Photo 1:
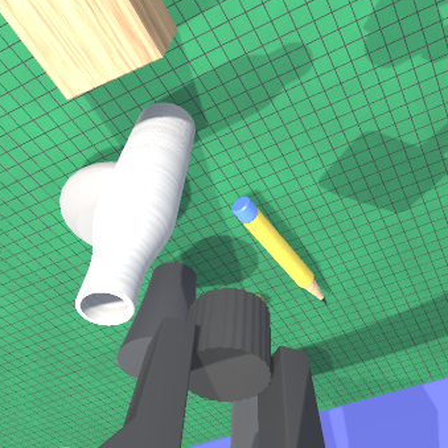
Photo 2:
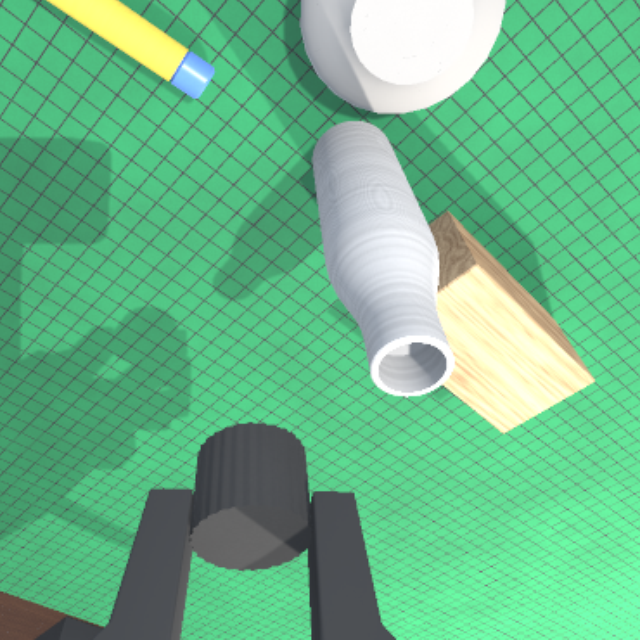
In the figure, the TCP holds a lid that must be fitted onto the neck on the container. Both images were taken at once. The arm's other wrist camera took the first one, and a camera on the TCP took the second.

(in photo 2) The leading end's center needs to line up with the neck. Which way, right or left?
right
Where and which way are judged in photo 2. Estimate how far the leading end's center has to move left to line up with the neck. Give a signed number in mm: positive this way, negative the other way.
-39
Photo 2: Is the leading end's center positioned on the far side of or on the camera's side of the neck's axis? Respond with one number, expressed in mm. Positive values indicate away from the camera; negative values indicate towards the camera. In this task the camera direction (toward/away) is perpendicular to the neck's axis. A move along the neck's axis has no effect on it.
16
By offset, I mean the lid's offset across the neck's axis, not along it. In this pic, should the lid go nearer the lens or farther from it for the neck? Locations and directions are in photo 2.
Nearer
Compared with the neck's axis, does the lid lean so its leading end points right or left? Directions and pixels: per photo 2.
left
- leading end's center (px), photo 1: [229, 315]
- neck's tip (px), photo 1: [104, 308]
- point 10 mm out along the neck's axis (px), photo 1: [95, 336]
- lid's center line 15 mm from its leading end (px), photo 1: [226, 362]
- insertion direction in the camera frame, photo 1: [-0.03, -0.51, 0.86]
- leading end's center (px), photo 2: [252, 457]
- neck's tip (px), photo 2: [412, 368]
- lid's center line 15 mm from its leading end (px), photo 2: [251, 520]
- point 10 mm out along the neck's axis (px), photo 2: [422, 403]
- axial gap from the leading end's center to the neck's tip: 8 mm
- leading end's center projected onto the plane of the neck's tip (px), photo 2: [253, 430]
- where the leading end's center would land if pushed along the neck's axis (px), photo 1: [230, 294]
